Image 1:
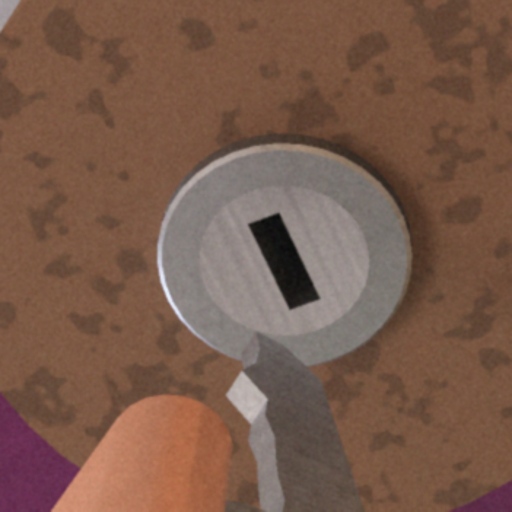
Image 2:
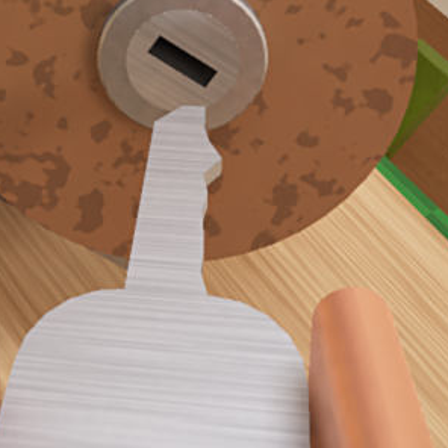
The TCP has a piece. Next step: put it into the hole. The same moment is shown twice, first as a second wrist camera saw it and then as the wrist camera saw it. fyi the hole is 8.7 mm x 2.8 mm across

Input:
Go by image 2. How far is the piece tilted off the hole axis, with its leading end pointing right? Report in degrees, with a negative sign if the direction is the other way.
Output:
7
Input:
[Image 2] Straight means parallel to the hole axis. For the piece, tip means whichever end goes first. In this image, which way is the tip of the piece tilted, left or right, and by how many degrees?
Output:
Right, 7 degrees
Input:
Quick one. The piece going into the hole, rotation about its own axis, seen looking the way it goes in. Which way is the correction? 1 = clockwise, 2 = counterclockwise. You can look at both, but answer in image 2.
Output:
1
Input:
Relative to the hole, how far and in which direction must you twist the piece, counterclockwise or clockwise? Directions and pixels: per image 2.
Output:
Twist it 34° clockwise.
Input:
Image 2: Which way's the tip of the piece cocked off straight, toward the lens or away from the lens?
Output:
Toward
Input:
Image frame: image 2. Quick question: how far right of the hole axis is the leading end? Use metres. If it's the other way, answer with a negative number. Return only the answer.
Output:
0.001
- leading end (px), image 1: x=262, y=349
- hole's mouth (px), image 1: x=284, y=261
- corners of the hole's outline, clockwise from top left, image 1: x=247, y=223, x=279, y=212, x=320, y=298, x=289, y=310
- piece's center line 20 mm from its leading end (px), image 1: x=303, y=504
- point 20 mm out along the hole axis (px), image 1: x=270, y=406
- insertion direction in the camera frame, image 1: [0.00, -0.33, 0.94]
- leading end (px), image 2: x=194, y=113
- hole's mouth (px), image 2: x=182, y=61
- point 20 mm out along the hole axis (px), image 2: x=186, y=148
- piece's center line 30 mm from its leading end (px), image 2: x=164, y=346
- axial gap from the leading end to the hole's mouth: 0.013 m
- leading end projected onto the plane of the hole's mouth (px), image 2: x=190, y=59
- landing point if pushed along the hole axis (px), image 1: x=272, y=258
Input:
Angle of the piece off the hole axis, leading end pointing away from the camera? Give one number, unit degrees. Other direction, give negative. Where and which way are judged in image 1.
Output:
6
